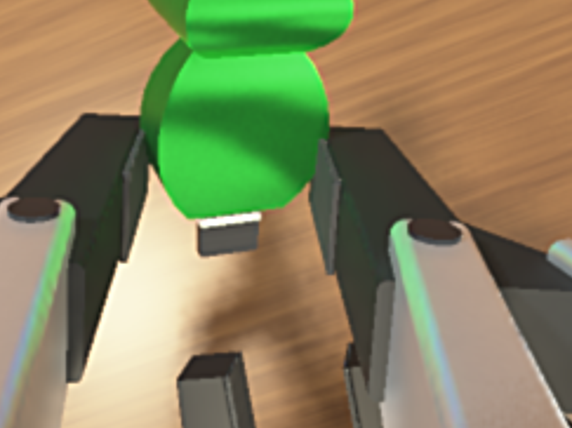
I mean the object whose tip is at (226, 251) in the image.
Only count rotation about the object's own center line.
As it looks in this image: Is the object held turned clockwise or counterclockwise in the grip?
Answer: counterclockwise
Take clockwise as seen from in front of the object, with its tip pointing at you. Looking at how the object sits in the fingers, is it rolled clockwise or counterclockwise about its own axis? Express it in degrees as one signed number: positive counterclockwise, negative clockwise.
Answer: -20.5
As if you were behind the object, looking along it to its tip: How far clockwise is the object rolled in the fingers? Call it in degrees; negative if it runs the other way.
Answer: -20.5
